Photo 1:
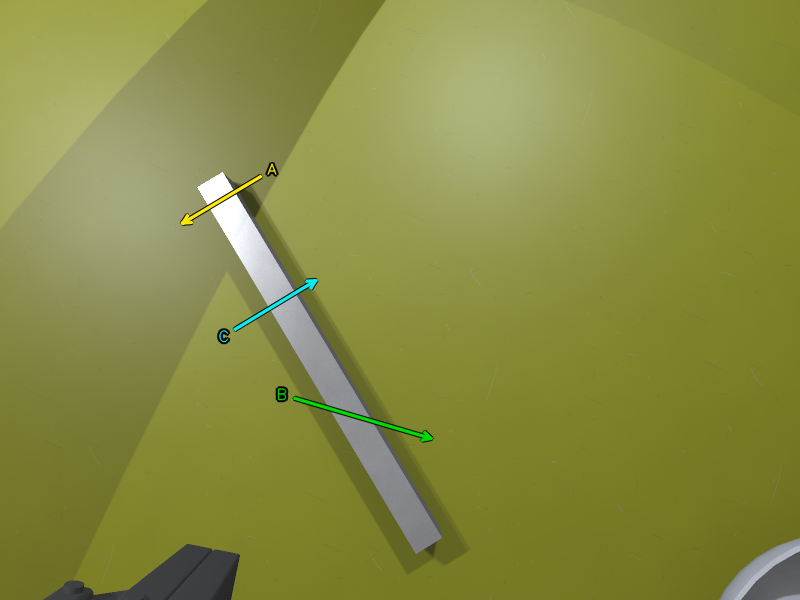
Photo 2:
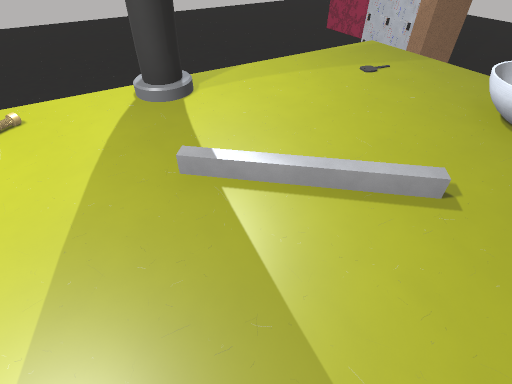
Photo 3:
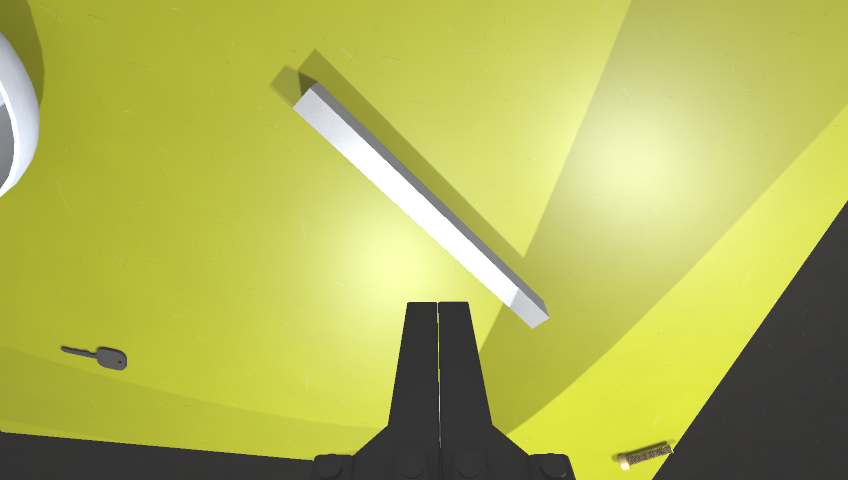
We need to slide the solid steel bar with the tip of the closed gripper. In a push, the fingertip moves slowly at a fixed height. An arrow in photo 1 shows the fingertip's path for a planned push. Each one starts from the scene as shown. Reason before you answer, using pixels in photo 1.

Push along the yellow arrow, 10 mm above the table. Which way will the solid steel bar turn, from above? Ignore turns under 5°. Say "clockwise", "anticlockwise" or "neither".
Center of mass: [319, 358]
Path: [260, 176] to [182, 223]
Looking along the push, its line passes 118 mm right of the center of mass.
Pushing on the right turns it counterclockwise.
Answer: anticlockwise

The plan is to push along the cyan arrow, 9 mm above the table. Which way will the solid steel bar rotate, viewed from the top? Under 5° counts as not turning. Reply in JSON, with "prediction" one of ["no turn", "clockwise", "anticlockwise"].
Center of mass: [319, 358]
Path: [235, 329] to [315, 280]
Looking along the push, its line passes 43 mm left of the center of mass.
Pushing on the left turns it clockwise.
Answer: {"prediction": "clockwise"}
